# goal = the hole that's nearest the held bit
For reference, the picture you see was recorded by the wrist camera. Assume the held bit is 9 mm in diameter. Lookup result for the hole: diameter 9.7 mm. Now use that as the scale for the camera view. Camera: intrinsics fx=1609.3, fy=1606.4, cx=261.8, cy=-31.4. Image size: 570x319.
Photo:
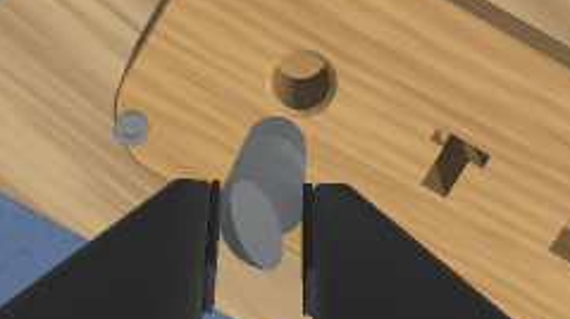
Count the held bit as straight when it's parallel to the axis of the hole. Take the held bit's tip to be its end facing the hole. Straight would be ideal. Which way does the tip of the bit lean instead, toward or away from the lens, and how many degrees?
Away from the lens, 12°
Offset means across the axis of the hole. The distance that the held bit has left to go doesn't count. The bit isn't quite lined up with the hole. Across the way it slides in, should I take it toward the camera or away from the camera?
toward
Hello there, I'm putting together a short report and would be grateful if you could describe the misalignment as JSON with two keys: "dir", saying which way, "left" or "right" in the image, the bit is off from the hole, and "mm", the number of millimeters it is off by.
{"dir": "left", "mm": 3.7}
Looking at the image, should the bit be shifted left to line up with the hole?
No
